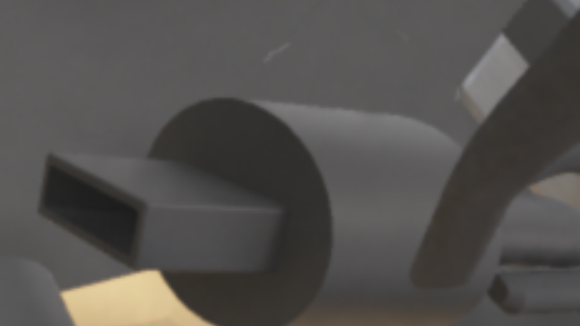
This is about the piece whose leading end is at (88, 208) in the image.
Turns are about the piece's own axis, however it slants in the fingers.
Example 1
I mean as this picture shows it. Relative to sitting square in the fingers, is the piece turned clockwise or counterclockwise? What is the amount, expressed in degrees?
Counterclockwise, 30 deg
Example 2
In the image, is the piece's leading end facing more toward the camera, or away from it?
Toward
